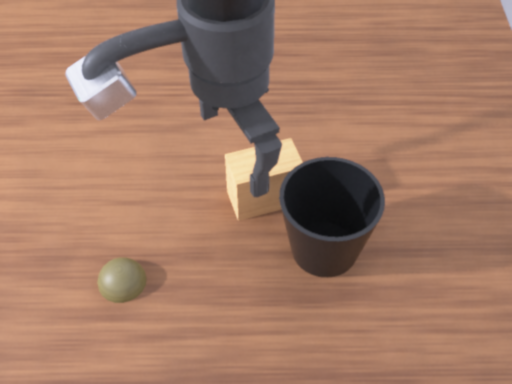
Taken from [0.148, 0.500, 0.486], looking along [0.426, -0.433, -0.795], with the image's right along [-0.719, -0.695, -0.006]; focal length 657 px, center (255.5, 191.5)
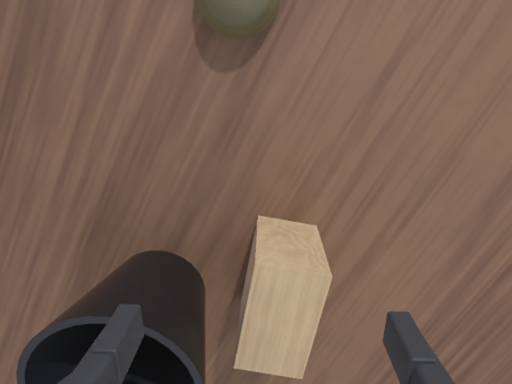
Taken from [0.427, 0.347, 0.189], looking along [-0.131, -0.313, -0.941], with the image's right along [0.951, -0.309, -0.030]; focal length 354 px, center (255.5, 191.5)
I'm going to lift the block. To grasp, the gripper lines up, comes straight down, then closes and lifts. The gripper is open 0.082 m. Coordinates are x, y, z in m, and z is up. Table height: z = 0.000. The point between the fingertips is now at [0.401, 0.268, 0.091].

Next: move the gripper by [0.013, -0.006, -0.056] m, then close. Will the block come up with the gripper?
Yes.

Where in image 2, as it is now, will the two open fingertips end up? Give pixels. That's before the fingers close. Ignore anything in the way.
[209, 246] and [377, 250]

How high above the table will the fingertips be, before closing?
0.035 m
